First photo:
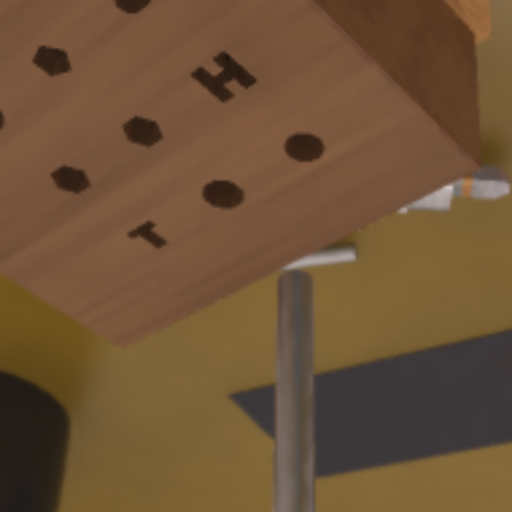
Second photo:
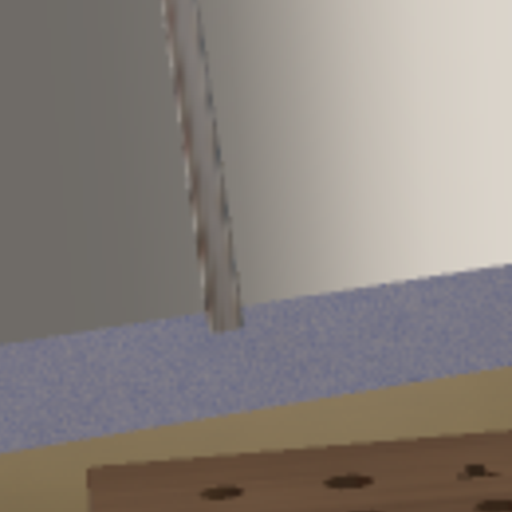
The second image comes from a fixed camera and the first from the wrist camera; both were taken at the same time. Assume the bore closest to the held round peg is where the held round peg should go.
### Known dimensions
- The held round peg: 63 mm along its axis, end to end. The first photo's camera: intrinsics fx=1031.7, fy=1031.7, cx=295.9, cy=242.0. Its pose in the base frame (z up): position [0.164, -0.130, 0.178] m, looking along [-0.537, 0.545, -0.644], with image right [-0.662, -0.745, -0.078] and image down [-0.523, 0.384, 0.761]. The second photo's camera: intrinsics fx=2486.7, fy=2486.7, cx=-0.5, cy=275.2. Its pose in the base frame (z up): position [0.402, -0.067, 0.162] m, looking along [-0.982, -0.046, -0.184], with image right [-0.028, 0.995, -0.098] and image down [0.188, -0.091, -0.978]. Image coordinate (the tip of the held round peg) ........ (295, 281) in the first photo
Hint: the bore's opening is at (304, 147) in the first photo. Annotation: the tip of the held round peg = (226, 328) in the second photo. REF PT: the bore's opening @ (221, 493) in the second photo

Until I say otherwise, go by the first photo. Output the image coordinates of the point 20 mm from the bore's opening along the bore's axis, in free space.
(292, 255)
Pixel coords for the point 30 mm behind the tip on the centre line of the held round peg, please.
(294, 488)
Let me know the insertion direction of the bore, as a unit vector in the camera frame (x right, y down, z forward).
[0.08, -0.76, 0.64]
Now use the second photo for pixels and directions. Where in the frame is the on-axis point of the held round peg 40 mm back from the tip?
(182, 19)
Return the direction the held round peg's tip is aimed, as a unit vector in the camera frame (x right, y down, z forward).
[0.15, 0.98, 0.14]
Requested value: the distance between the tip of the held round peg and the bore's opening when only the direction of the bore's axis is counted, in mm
21 mm
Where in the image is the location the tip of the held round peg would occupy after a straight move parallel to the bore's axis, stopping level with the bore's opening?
(239, 484)
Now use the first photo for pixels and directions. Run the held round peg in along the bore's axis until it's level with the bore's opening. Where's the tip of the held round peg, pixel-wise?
(306, 168)
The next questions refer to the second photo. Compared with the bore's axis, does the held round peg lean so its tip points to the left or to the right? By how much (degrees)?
Right, 3 degrees
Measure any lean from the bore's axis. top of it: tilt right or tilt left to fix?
right
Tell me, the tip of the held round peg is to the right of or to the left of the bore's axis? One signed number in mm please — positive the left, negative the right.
-2
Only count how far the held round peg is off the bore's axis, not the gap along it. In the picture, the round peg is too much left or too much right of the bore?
Too much right
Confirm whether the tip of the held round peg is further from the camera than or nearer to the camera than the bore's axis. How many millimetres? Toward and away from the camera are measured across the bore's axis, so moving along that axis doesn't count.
Further, 4 mm
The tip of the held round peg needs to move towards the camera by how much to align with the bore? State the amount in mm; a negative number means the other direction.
4
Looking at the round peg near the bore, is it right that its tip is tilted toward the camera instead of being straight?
Yes
